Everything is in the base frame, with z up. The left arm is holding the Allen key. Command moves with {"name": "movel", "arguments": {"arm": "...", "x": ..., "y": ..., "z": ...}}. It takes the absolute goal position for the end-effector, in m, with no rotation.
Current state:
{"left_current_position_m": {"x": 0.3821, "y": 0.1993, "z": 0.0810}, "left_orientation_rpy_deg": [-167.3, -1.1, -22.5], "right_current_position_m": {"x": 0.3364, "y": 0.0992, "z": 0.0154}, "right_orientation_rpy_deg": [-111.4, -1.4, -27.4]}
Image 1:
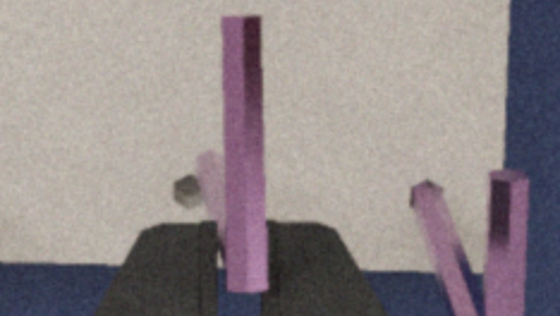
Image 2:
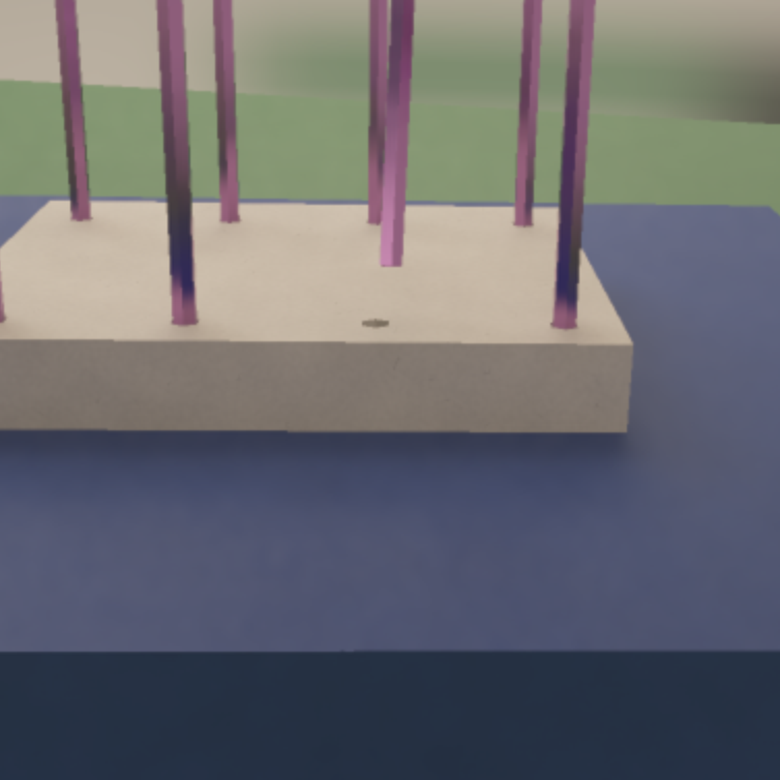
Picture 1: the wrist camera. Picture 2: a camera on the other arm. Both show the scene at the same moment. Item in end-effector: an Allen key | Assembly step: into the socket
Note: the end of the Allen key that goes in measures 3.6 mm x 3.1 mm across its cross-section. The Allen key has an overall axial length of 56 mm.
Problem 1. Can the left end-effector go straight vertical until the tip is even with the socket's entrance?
{"name": "movel", "arguments": {"arm": "left", "x": 0.3821, "y": 0.1993, "z": 0.0744}}
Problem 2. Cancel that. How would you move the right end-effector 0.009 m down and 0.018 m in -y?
{"name": "movel", "arguments": {"arm": "right", "x": 0.3364, "y": 0.0812, "z": 0.0064}}
